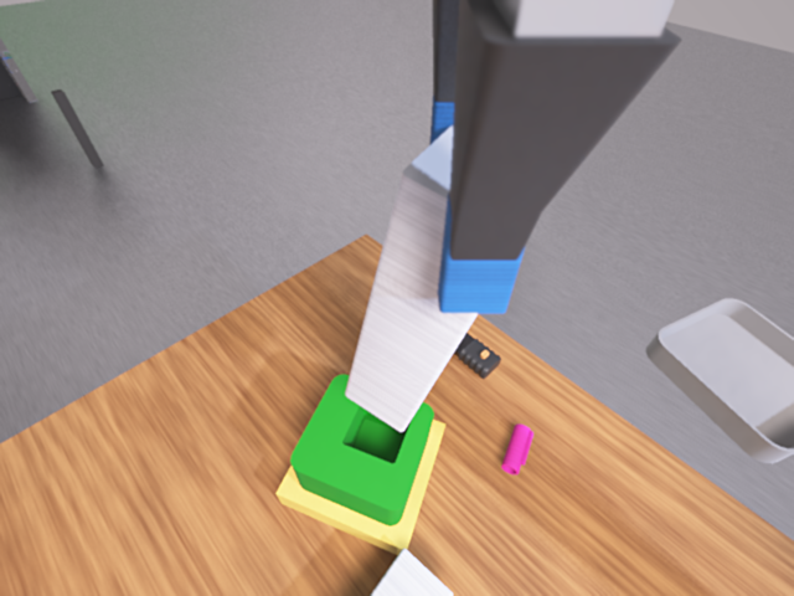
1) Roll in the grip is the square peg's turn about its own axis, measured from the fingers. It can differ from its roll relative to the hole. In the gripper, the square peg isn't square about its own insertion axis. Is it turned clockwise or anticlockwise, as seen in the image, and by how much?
clockwise, 29°
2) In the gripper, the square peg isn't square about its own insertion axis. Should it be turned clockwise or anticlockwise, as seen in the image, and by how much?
anticlockwise, 29°
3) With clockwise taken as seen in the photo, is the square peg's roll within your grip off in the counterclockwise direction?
No
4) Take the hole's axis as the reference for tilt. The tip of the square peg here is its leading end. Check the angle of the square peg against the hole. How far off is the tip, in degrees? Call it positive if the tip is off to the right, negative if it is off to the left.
-9°
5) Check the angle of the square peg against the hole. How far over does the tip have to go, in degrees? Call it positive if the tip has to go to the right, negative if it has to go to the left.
+9°
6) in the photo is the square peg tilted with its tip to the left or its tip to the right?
left
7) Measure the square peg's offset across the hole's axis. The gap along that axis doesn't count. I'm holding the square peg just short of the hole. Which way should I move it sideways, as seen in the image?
Left.
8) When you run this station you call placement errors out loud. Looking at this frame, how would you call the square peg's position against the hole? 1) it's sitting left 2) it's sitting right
2
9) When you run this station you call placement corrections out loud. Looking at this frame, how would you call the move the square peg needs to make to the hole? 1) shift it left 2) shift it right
1
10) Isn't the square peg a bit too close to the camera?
Yes
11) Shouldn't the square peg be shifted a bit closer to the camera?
No
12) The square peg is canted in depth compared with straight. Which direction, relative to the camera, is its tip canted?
Away from the camera
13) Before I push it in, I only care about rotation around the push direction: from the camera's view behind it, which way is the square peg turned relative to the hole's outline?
Clockwise
